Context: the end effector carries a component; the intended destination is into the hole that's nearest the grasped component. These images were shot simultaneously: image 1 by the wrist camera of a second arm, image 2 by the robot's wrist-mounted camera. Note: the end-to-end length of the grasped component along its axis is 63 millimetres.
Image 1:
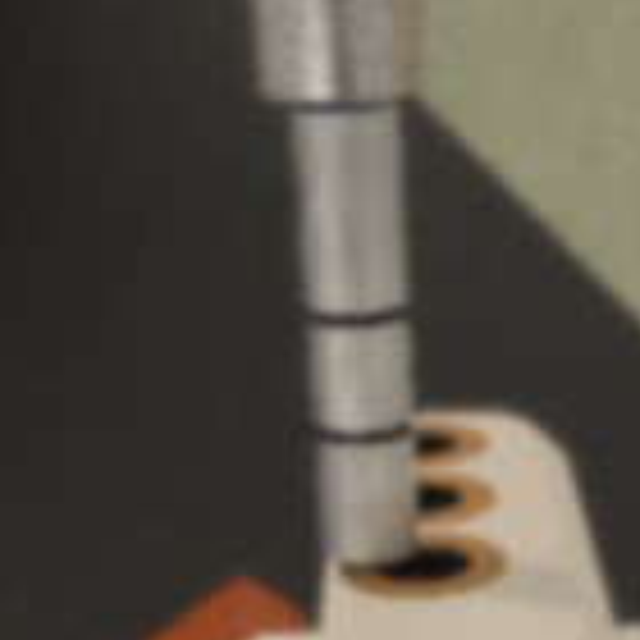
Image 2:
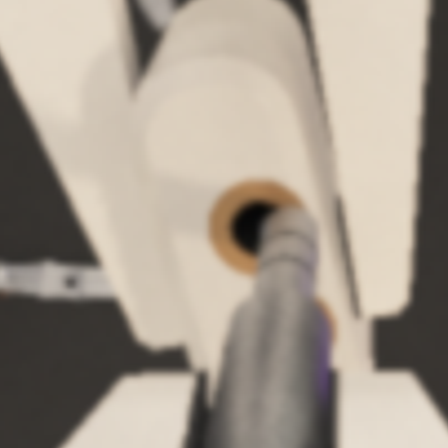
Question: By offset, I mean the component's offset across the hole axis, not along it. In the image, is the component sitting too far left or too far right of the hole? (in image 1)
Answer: Left
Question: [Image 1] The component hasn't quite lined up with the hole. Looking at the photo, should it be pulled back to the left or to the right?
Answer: It should be pulled back to the right.
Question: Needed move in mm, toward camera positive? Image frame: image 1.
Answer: 1.2 mm
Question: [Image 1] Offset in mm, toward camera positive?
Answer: -1.2 mm
